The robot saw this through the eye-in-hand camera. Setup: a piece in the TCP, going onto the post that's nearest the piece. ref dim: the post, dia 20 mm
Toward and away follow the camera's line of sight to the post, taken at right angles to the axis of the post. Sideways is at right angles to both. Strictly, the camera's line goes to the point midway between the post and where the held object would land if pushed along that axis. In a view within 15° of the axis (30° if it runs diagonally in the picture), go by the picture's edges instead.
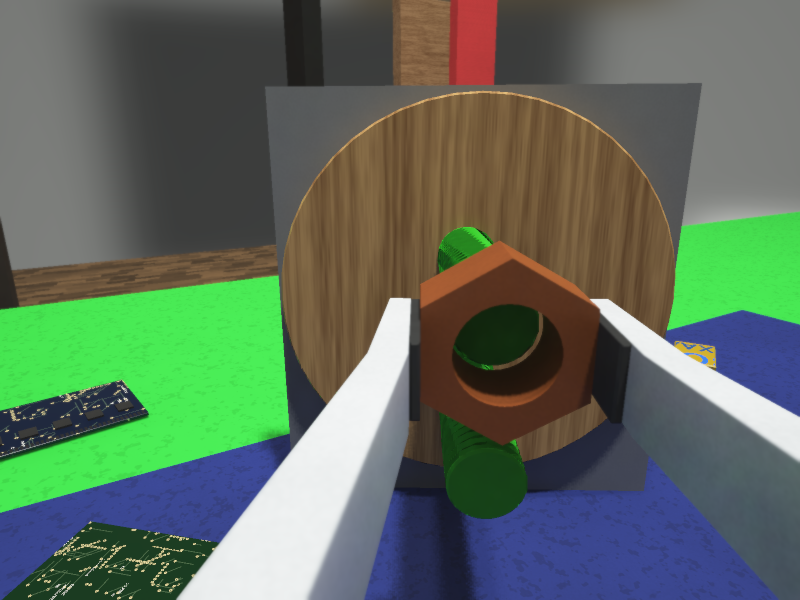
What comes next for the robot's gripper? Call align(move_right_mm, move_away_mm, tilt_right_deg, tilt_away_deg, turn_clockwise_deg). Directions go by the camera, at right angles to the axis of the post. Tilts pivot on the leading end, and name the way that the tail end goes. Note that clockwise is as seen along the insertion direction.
align(0.0, -0.1, 0, 0, 0)

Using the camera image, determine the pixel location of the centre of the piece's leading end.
(495, 326)

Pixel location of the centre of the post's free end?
(494, 325)

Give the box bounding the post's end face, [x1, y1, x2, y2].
[452, 284, 537, 364]

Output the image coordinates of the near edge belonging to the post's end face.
(479, 287)

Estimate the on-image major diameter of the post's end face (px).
85

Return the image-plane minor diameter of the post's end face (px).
79

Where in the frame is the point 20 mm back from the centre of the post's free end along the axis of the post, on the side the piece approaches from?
(509, 362)

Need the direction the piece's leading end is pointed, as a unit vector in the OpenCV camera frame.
[0.03, -0.29, 0.96]

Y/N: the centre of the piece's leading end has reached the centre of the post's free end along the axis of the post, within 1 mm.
yes

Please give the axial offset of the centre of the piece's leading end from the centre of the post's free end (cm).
0.0

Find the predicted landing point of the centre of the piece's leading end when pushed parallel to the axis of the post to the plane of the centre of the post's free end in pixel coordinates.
(494, 325)

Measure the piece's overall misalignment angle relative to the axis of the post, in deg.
0
